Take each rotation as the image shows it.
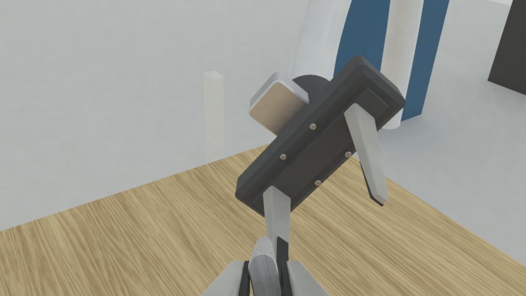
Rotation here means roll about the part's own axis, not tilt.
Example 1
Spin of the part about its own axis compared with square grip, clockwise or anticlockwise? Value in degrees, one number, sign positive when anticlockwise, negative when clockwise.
+13
